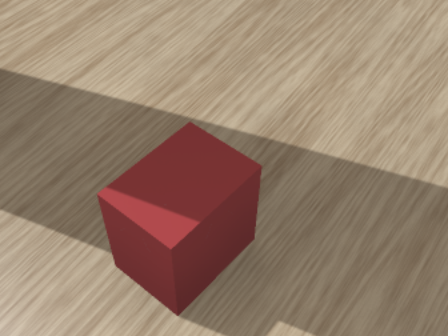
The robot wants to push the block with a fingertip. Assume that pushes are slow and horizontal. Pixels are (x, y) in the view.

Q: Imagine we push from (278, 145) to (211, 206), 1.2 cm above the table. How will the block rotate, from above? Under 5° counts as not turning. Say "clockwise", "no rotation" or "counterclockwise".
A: no rotation
